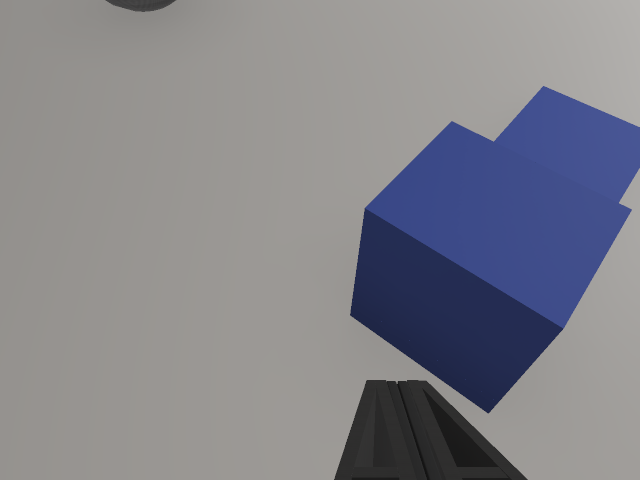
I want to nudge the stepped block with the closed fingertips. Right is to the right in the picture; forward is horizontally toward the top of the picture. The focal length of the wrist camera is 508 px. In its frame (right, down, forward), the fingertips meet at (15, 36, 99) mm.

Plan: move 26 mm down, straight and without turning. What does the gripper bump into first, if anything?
Nothing

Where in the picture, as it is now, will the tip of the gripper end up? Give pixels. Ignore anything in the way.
(379, 455)

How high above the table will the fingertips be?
22 mm

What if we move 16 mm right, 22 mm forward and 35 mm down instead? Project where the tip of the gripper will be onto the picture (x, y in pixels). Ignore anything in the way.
(428, 379)

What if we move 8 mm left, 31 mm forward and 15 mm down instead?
(345, 318)

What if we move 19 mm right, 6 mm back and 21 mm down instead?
(470, 476)

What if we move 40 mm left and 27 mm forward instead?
(208, 300)
